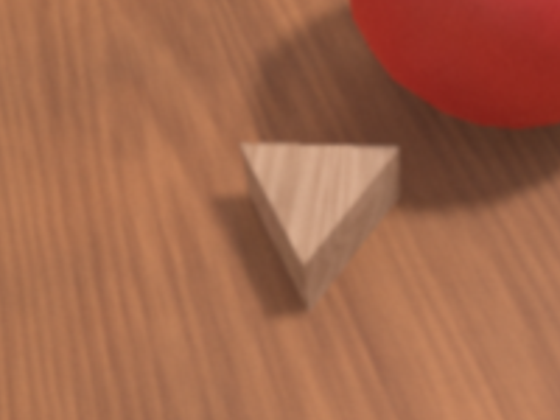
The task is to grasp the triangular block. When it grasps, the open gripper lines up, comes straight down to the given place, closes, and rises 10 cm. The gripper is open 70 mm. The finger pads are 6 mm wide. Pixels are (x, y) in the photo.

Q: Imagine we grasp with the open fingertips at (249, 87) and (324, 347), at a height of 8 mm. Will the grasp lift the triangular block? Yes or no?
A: Yes
